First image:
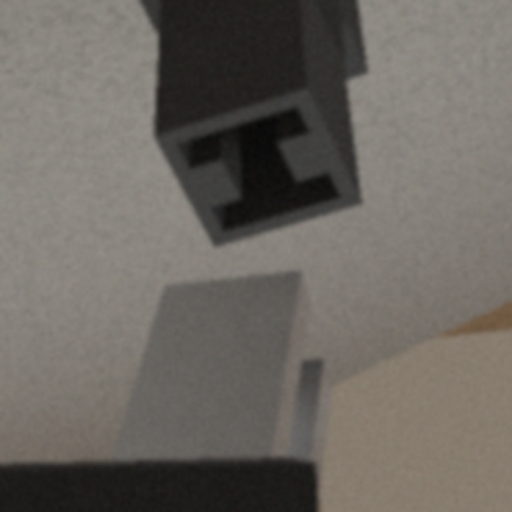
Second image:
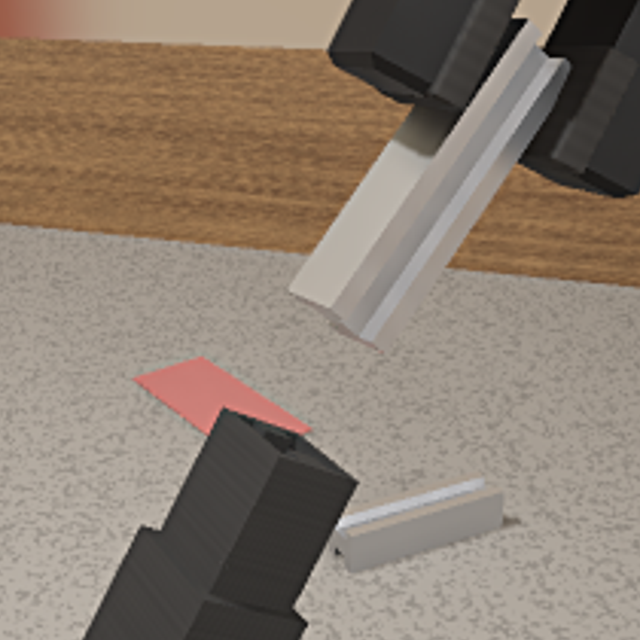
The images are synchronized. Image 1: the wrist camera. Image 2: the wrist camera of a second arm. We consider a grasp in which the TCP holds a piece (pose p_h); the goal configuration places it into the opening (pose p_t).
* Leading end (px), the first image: [248, 337]
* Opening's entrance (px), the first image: [259, 171]
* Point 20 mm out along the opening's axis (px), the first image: [266, 340]
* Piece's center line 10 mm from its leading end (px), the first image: [231, 420]
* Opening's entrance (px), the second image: [289, 443]
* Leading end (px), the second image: [335, 322]
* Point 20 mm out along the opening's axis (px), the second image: [355, 317]
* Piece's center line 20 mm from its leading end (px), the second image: [414, 206]
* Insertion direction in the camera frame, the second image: [-0.45, 0.89, 0.08]
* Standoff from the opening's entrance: 18.1 mm
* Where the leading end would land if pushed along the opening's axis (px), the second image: [276, 435]
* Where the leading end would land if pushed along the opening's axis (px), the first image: [244, 184]

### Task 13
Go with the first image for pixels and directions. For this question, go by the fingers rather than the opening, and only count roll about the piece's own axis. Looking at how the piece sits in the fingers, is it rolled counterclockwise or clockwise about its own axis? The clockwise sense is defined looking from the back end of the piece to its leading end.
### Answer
Counterclockwise

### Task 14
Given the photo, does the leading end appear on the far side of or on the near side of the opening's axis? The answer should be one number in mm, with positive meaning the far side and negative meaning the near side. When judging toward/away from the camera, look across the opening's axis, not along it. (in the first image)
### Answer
1.7

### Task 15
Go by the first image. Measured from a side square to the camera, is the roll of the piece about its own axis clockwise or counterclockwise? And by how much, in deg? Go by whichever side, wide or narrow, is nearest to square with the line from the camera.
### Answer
23° counterclockwise

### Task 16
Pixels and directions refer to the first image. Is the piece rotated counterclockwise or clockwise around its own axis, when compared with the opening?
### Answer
Clockwise

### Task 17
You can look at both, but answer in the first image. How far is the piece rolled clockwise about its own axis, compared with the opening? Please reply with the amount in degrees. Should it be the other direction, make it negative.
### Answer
8

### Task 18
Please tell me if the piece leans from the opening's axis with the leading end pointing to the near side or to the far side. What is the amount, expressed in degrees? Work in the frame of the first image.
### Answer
11° to the far side

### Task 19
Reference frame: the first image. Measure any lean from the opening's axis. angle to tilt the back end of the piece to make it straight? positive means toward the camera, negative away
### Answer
-11°

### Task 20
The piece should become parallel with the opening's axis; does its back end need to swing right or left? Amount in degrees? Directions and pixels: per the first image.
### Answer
9° right

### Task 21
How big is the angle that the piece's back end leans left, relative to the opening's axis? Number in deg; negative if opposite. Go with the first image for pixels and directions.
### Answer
9

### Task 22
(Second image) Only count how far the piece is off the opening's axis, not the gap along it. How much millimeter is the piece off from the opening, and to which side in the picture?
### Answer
2.1 mm to the left

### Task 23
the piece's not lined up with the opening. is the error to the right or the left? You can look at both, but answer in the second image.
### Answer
to the left
